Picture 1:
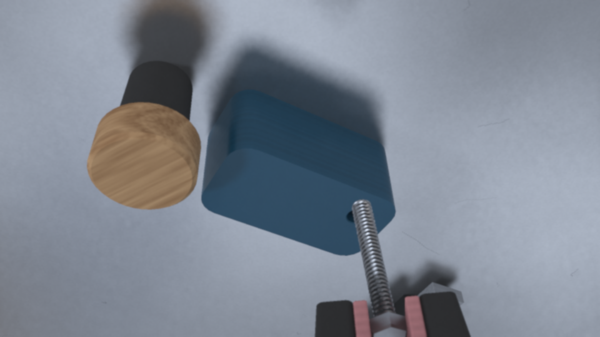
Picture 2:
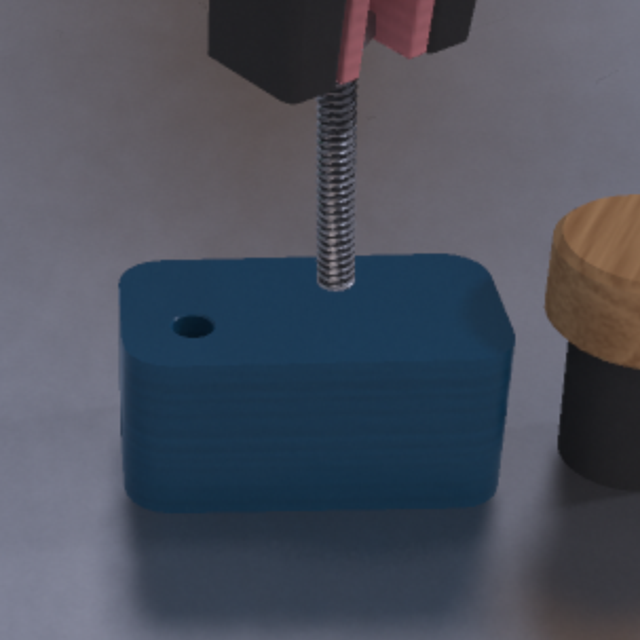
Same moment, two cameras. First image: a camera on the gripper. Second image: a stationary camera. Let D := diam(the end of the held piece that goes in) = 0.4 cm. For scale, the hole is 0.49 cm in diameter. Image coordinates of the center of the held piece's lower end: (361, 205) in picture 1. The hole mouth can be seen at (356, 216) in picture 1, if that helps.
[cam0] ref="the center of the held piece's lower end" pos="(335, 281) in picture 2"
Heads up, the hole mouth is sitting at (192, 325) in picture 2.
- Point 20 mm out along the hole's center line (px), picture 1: (364, 283)
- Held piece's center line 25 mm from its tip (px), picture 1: (383, 309)
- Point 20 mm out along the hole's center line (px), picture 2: (194, 175)
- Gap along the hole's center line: 17.5 mm
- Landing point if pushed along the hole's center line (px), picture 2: (327, 419)
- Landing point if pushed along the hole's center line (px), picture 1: (354, 147)

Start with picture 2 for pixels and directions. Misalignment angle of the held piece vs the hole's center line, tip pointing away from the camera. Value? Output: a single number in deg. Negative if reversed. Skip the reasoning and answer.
3

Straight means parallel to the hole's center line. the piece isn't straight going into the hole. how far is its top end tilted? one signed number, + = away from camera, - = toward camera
-3°

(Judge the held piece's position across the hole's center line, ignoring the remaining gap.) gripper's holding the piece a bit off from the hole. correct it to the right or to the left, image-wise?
to the left

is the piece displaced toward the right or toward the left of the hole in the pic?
toward the right

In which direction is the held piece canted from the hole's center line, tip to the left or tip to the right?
Right

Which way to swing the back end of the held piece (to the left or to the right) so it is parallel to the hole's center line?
Right

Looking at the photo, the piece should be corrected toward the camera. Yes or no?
No

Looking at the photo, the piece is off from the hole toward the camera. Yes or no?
Yes
